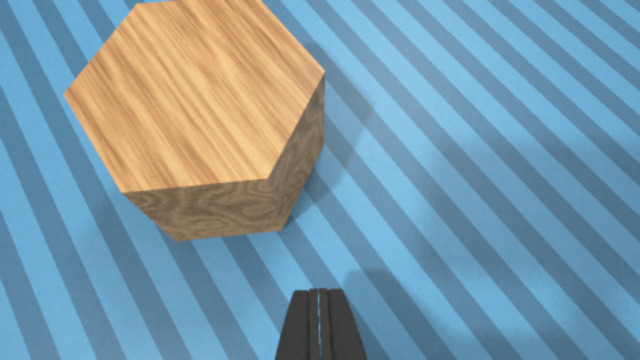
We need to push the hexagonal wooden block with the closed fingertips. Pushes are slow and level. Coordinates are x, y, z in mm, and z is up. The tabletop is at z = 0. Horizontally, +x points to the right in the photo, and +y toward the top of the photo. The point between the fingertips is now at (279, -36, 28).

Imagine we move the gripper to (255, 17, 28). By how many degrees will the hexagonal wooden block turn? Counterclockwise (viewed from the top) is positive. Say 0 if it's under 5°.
8
